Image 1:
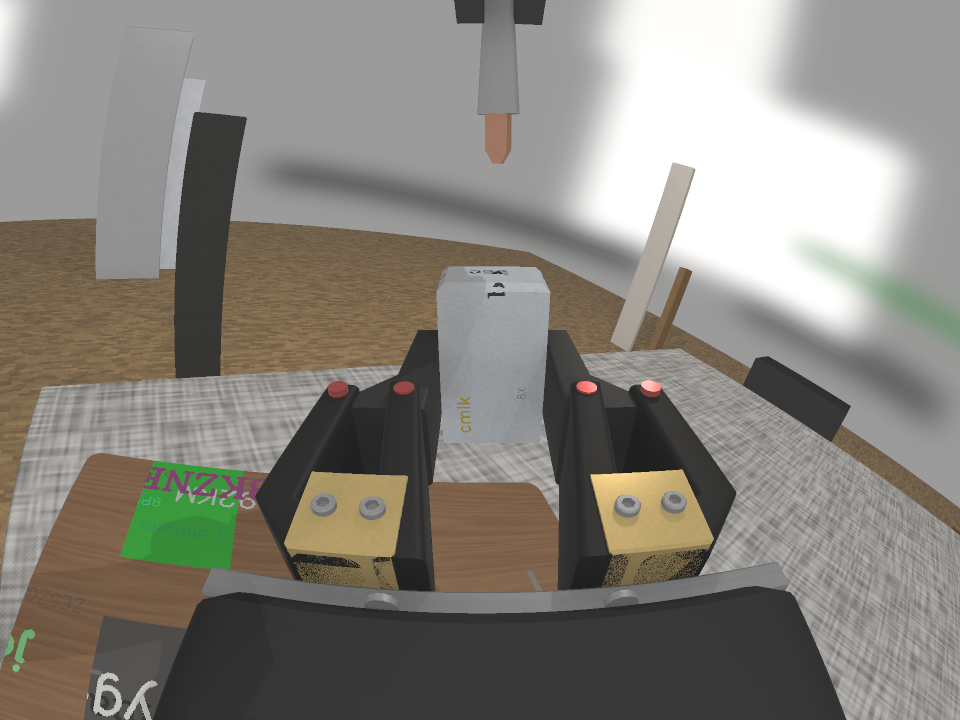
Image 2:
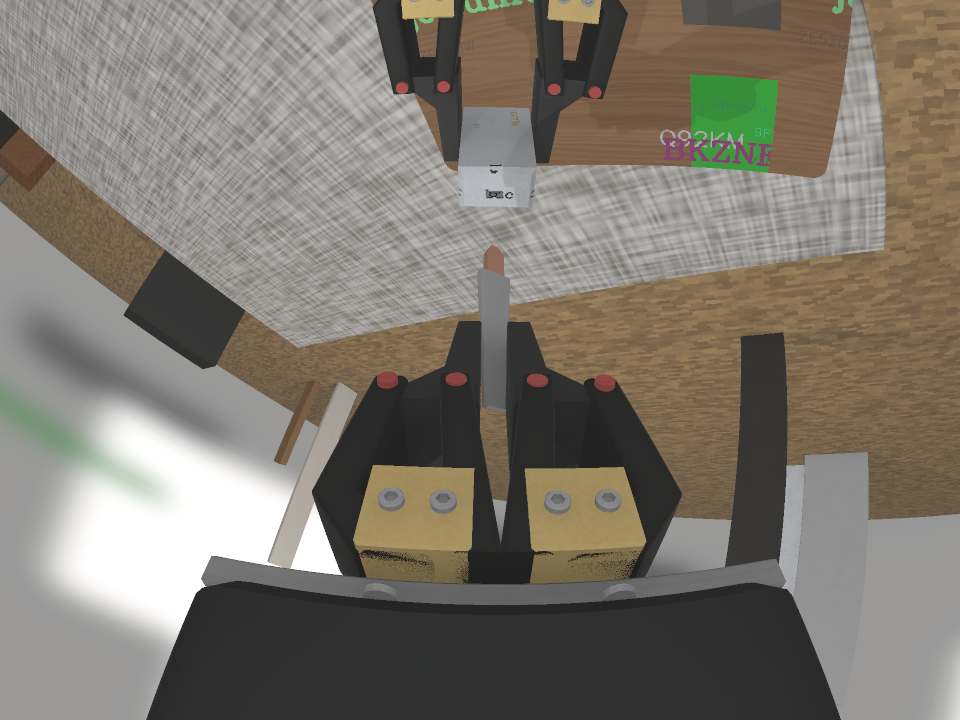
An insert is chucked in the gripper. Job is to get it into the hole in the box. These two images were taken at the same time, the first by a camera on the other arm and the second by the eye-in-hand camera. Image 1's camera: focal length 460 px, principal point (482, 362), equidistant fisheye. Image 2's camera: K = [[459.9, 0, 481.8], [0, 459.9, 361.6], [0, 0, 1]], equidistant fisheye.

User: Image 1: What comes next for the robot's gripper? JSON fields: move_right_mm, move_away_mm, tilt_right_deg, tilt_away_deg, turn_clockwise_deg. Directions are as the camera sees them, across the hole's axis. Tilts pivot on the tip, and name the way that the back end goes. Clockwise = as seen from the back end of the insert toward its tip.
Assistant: {"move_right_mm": -0.4, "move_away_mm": 1.3, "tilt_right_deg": 0, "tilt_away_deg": 0, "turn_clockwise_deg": -29}
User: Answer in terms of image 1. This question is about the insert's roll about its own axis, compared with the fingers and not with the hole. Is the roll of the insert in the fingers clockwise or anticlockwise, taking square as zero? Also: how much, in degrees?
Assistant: clockwise, 29°
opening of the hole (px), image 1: (495, 272)
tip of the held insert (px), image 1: (497, 163)
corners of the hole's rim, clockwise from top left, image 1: (483, 270), (507, 270), (507, 273), (483, 273)
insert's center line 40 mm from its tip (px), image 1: (498, 19)
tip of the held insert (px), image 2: (493, 247)
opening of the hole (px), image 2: (494, 194)
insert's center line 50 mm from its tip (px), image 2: (493, 376)
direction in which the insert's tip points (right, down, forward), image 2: [0.01, -0.87, 0.50]
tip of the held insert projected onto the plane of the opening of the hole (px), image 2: (493, 191)
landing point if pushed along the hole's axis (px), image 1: (497, 273)
